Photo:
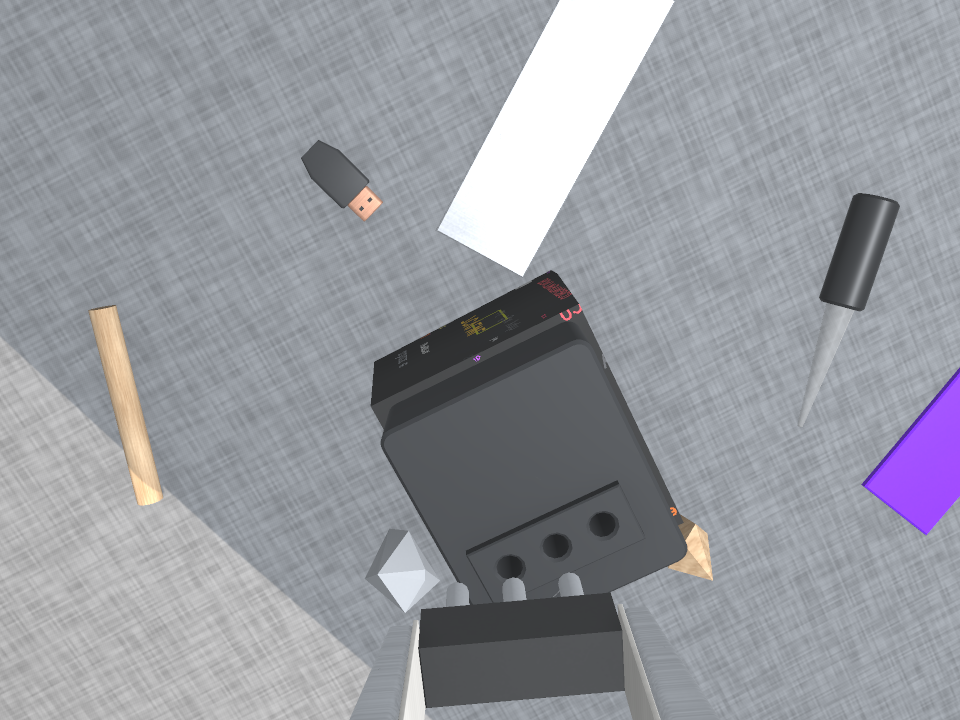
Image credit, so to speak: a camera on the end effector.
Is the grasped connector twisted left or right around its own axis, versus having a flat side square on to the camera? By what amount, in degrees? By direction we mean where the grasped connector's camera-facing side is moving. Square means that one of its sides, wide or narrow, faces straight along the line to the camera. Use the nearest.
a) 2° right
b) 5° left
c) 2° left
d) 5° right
a
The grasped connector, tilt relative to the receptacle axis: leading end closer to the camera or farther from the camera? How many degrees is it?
Closer, 2°
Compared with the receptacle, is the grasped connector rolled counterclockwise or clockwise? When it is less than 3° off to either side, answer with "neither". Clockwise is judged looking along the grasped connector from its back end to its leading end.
Clockwise
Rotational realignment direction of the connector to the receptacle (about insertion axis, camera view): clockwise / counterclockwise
counterclockwise
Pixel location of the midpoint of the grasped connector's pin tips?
[513, 587]
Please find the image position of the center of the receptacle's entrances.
[556, 547]
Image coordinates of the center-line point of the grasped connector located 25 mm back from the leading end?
[521, 662]
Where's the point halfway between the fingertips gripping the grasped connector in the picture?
[520, 650]
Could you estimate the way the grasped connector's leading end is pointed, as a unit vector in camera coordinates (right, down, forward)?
[-0.02, -0.29, 0.96]
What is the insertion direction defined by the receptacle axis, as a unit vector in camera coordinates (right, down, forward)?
[-0.02, -0.25, 0.97]
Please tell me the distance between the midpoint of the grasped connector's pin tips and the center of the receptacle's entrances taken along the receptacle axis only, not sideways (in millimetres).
16.3 mm
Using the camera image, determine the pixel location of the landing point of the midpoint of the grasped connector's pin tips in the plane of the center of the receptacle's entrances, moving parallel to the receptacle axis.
[509, 551]
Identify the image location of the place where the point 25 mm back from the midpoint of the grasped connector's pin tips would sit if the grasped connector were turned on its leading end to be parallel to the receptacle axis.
[521, 657]
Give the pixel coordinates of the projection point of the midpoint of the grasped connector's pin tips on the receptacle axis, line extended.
[564, 583]
